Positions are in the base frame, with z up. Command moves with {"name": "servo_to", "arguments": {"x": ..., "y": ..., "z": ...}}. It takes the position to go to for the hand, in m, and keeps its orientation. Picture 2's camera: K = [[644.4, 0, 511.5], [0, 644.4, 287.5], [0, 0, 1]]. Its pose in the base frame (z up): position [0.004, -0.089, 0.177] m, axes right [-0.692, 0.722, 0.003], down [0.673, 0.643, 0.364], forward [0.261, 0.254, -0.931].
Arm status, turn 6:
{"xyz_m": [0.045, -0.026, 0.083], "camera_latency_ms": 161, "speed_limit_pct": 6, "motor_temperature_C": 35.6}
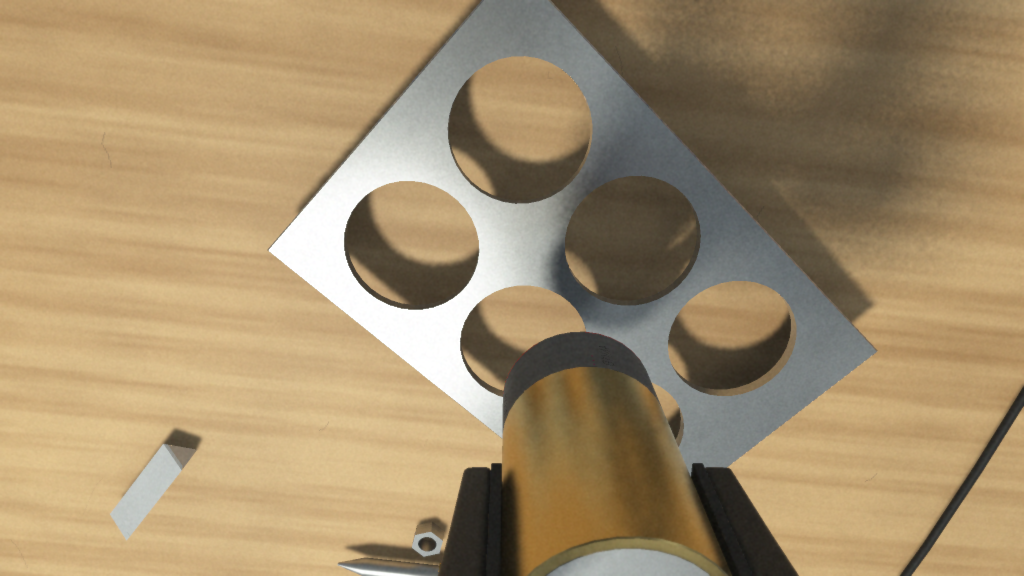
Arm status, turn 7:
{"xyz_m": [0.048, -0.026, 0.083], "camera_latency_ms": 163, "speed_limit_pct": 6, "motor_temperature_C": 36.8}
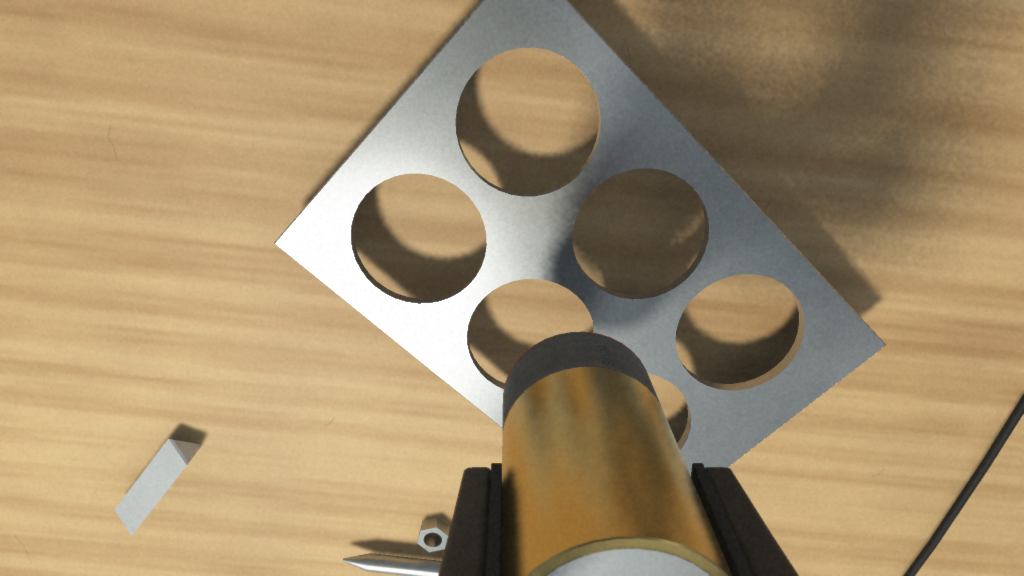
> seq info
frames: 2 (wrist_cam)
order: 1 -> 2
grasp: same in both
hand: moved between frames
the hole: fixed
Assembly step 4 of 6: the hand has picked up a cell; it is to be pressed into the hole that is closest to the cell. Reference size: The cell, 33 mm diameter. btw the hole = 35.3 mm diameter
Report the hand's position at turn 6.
[0.045, -0.026, 0.083]
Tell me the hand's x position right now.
0.048
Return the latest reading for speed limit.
6%
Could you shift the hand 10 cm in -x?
{"name": "servo_to", "arguments": {"x": -0.052, "y": -0.026, "z": 0.083}}
